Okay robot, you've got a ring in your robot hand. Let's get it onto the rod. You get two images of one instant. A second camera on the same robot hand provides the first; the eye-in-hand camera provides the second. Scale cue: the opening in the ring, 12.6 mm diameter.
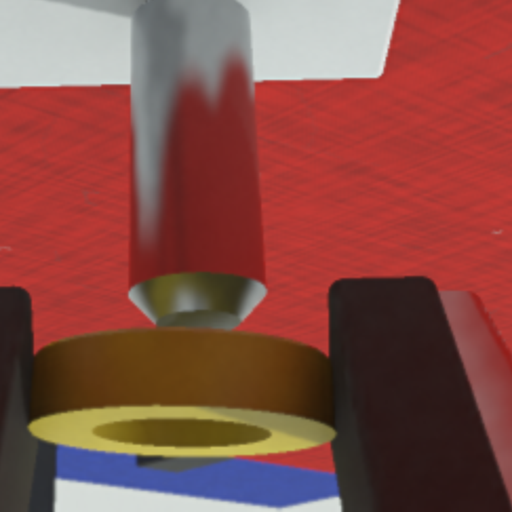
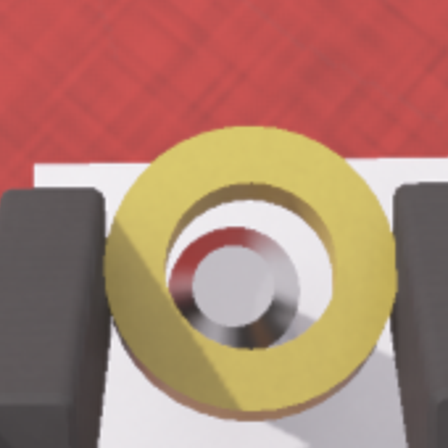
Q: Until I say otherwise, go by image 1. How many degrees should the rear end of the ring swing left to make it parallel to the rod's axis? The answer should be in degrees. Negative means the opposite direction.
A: -2.1
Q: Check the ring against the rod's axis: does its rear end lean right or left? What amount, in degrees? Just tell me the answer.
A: 2.1° left
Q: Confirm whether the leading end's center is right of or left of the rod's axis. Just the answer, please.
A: left
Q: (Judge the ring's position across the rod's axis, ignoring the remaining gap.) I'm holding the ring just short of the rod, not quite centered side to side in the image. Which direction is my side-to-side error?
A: Leftward.
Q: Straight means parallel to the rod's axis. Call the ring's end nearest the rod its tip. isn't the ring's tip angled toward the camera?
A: yes
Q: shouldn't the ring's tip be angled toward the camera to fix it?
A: no
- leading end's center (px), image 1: [182, 360]
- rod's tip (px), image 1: [198, 322]
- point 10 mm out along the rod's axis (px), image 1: [202, 478]
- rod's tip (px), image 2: [233, 286]
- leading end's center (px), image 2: [249, 280]
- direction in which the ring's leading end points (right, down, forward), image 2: [-0.04, 0.33, 0.94]
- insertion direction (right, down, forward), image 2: [0.00, 0.29, 0.96]
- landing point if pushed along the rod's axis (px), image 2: [249, 287]
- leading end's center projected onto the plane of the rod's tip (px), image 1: [182, 322]
